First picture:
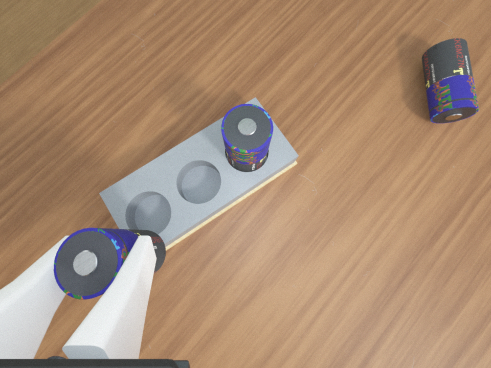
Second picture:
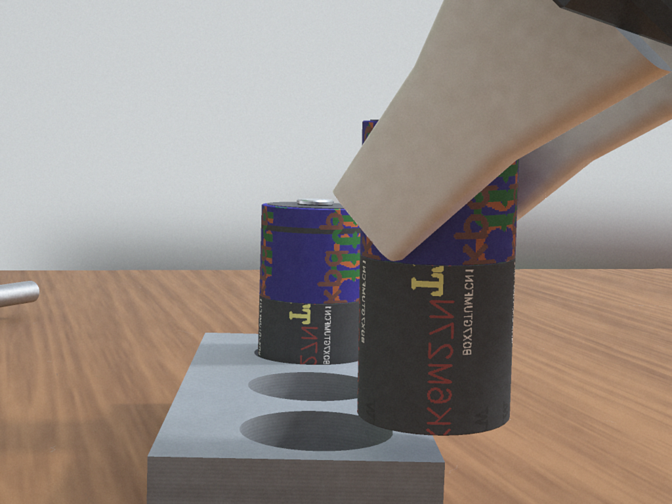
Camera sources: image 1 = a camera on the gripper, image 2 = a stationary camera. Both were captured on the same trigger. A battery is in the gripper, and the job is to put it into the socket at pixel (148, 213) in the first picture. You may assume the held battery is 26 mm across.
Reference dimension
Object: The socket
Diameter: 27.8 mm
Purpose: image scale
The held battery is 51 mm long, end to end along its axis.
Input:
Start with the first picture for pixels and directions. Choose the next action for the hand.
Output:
Shift the battery 2.27 cm up in the image and 0.15 cm away from the camera. Then push it straight in.
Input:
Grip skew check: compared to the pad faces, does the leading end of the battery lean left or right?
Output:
right
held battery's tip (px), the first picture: (143, 253)
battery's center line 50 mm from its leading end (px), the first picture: (86, 262)
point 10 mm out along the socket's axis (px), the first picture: (141, 212)
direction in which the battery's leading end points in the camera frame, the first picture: [0.03, 0.19, 0.98]
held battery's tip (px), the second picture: (432, 414)
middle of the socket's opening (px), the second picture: (316, 429)
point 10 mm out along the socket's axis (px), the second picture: (317, 375)
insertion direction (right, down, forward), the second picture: [-0.03, 0.99, 0.10]
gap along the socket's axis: 0.61 cm
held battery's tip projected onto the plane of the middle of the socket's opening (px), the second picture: (431, 449)
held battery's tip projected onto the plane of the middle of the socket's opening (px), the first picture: (147, 252)
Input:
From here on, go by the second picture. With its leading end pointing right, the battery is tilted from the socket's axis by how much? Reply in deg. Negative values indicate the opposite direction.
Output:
1
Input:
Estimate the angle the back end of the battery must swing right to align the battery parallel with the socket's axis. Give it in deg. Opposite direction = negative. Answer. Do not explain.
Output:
1
